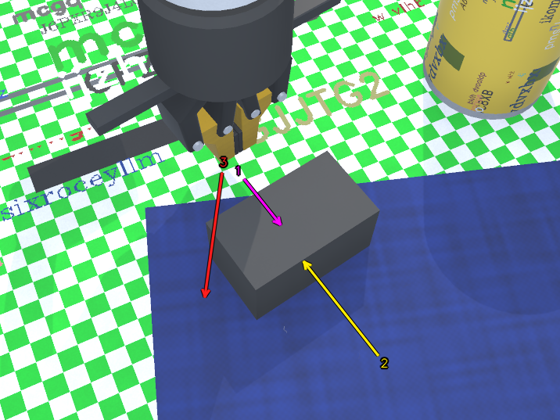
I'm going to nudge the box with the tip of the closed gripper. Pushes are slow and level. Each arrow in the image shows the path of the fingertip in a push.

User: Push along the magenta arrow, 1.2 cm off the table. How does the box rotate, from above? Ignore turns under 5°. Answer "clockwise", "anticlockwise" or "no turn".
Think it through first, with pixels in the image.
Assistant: The push goes from (244, 179) to (280, 224).
In the image, it goes mostly down.
The center of mass is at (292, 234). Projected to the push's height, it's at (291, 240).
The push's line passes through the center of mass.
Pushing down, through the center of mass, slides it with almost no turn.
Answer: no turn
